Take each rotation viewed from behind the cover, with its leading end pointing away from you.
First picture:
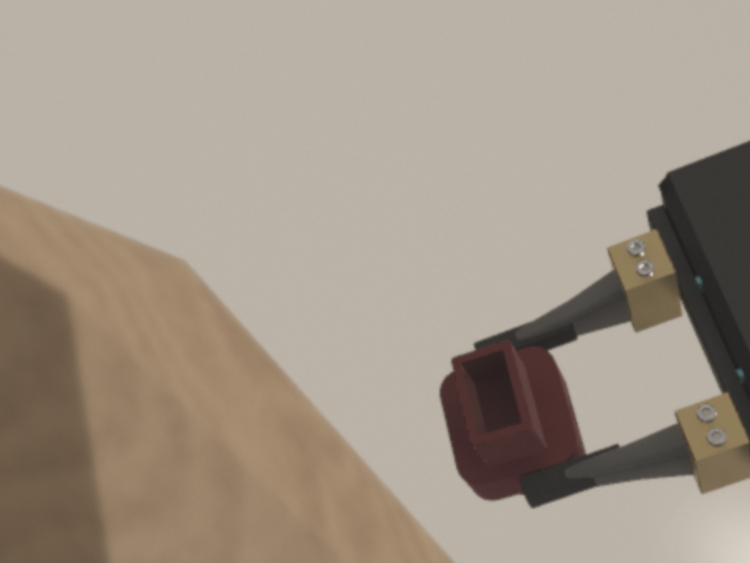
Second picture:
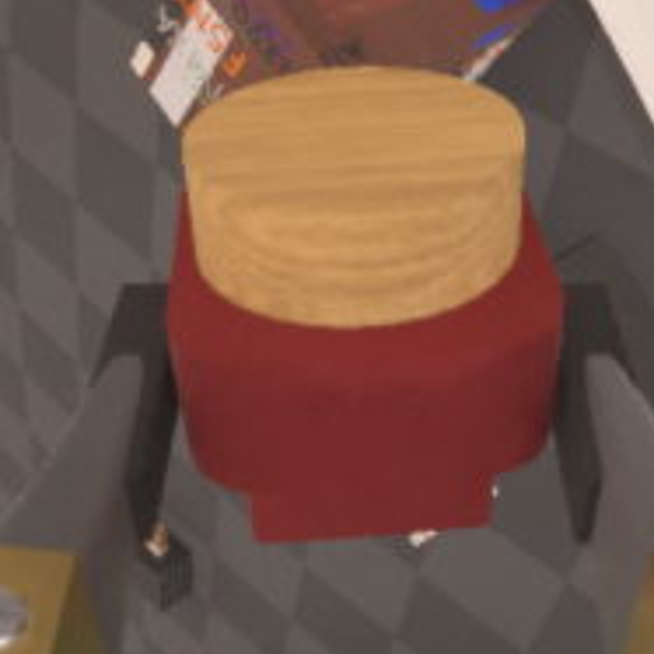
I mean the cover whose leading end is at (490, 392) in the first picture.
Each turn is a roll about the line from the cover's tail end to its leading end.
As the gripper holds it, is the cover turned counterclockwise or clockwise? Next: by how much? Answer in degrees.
Counterclockwise, 4°
